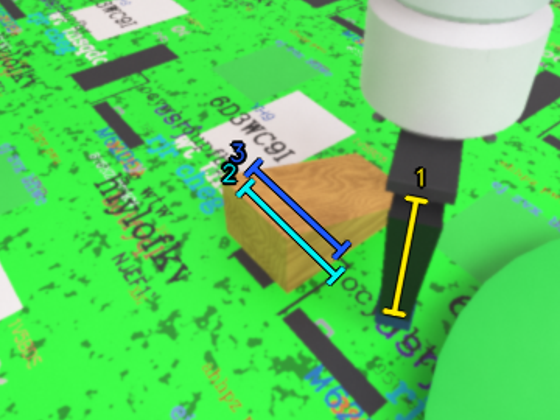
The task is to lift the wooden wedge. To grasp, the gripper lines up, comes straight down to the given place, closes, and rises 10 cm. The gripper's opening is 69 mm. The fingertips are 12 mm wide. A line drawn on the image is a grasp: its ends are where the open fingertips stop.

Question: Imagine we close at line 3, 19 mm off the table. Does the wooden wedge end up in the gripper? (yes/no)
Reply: yes
